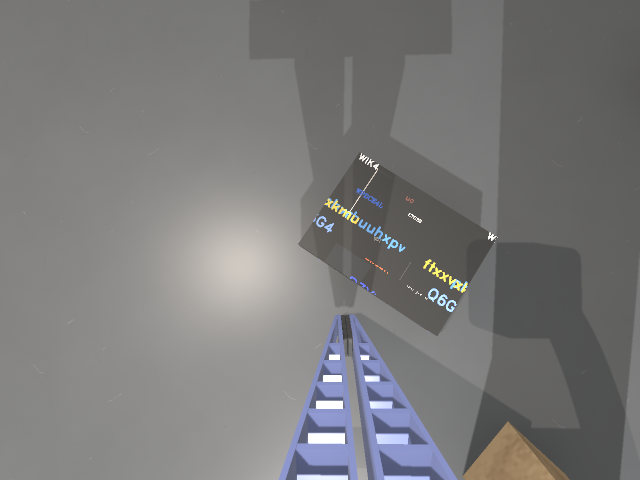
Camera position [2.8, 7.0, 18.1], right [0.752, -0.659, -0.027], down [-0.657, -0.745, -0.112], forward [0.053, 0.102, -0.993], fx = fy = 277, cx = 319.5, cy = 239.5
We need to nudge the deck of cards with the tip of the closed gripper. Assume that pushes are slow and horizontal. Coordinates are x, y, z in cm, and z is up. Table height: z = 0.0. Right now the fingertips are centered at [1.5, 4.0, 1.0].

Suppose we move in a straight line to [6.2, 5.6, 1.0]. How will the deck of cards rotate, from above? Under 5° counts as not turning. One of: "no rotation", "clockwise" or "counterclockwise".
no rotation

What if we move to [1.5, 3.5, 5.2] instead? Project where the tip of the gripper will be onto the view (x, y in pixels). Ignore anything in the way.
[358, 349]

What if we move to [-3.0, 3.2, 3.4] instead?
[292, 404]
